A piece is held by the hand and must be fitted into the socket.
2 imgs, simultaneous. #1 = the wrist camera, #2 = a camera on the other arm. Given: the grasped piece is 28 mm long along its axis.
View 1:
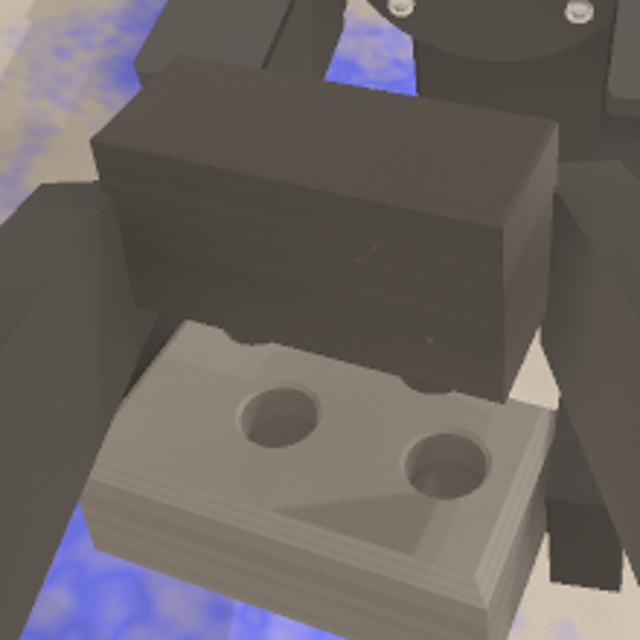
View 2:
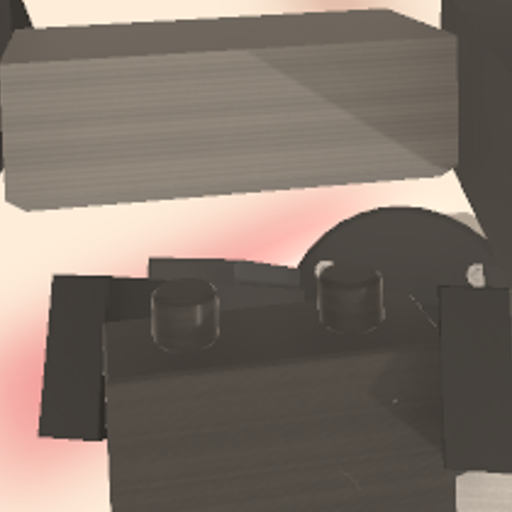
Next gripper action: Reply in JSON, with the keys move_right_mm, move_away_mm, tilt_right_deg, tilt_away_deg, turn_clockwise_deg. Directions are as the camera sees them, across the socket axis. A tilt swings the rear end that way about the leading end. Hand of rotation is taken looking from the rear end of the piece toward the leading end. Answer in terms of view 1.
{"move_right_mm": 0.4, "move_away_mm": 0.0, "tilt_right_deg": 0, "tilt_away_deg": 0, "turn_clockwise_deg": 0}
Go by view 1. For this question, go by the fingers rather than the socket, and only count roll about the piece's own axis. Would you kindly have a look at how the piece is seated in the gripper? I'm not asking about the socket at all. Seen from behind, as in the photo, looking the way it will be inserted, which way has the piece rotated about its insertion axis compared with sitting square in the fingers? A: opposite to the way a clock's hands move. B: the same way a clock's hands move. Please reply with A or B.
B
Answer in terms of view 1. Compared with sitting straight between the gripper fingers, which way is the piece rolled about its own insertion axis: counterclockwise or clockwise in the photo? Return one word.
clockwise
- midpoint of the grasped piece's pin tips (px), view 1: (345, 345)
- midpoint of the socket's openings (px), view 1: (359, 437)
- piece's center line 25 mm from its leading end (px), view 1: (323, 151)
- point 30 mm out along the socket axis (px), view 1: (335, 228)
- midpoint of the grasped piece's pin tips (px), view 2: (268, 280)
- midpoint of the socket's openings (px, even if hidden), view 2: (267, 163)
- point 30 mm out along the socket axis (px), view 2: (275, 408)
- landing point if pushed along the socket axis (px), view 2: (263, 163)
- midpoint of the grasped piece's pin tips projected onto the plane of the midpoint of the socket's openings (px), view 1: (355, 437)
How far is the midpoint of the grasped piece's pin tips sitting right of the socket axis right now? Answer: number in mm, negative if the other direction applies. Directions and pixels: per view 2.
0
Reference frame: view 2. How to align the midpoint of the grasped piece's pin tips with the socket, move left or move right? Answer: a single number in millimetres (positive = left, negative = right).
0
